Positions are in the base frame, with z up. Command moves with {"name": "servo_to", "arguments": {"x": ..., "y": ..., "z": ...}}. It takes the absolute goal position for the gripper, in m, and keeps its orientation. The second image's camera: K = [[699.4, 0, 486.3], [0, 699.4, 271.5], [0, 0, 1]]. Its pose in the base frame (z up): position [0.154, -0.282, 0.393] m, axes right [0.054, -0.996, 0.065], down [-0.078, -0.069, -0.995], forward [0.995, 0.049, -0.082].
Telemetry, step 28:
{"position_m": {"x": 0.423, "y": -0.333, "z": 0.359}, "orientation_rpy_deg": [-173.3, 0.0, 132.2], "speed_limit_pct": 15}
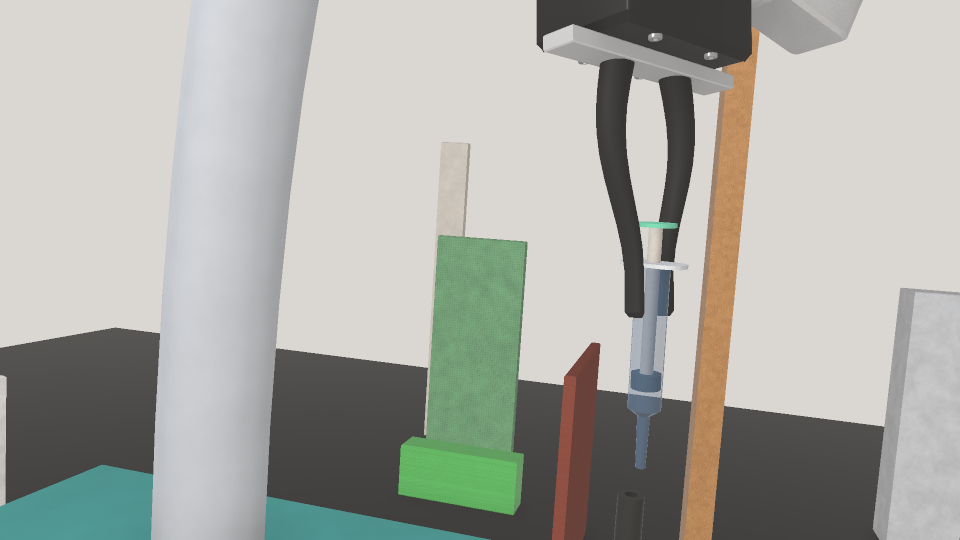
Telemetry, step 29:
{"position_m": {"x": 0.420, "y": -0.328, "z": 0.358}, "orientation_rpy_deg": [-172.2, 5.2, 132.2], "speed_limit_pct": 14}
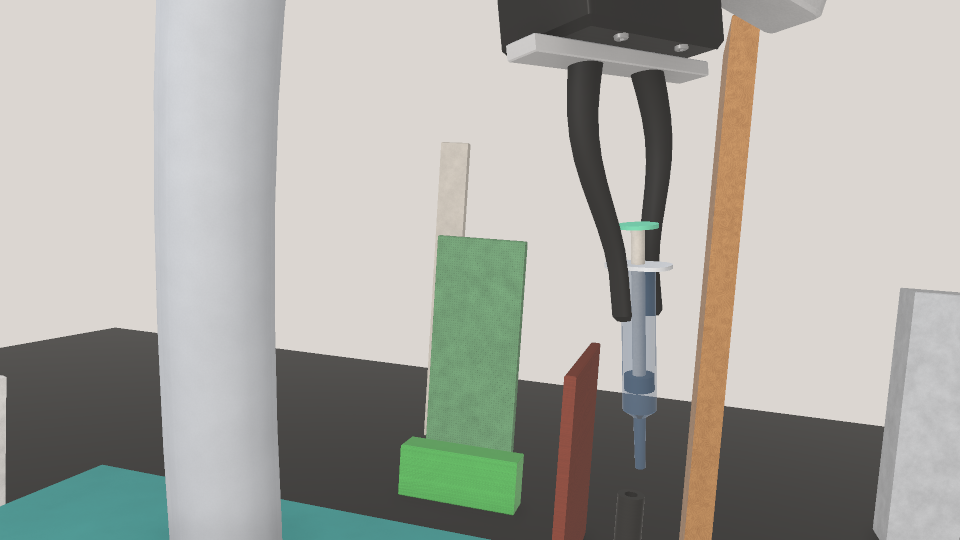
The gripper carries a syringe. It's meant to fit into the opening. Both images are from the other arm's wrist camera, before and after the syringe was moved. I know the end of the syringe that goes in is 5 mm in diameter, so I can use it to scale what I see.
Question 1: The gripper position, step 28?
{"x": 0.423, "y": -0.333, "z": 0.359}
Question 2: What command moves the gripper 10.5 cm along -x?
{"name": "servo_to", "arguments": {"x": 0.315, "y": -0.328, "z": 0.358}}
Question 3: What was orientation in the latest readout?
[-172.2, 5.2, 132.2]
